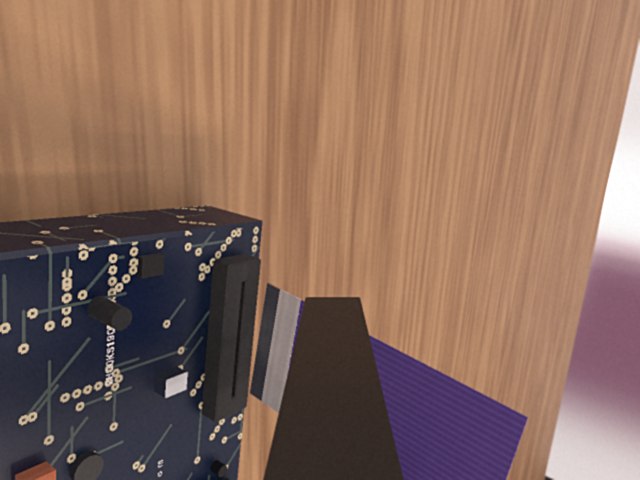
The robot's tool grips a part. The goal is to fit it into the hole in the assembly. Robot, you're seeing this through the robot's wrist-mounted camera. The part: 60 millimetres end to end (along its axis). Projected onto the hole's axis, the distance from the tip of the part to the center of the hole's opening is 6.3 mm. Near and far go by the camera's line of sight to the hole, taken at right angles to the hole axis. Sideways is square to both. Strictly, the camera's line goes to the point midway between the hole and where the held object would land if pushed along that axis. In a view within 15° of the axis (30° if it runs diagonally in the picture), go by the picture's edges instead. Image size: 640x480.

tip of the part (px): (258, 339)
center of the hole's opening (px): (238, 341)
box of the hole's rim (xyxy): [232, 281, 246, 398]
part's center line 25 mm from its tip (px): (344, 391)
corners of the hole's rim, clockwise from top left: (242, 282), (246, 281), (235, 396), (232, 398)
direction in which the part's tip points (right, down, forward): [-0.77, -0.33, 0.55]
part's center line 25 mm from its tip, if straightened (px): (347, 379)
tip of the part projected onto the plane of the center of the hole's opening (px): (239, 331)

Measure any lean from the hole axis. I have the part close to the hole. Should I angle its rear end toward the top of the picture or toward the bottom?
Top

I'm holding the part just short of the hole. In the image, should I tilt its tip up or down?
Down

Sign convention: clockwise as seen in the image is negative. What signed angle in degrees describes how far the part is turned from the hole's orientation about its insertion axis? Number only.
3

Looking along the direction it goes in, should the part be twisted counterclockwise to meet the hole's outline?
No.

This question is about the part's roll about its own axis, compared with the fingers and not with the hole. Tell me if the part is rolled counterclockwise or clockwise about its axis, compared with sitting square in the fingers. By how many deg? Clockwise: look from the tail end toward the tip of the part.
10° clockwise

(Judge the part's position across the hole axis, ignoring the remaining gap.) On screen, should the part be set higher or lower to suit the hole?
lower

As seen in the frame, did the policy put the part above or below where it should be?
Above

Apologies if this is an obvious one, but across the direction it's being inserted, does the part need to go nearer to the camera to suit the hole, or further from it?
further
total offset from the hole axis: 0.0027 m
